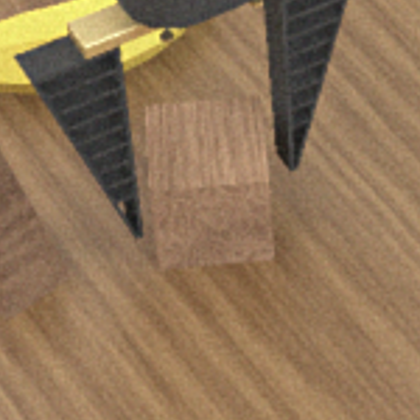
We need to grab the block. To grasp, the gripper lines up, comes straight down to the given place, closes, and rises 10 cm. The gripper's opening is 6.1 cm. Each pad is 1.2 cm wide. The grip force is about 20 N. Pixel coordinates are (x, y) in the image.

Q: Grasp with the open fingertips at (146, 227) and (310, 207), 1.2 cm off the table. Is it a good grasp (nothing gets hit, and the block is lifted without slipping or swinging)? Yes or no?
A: Yes
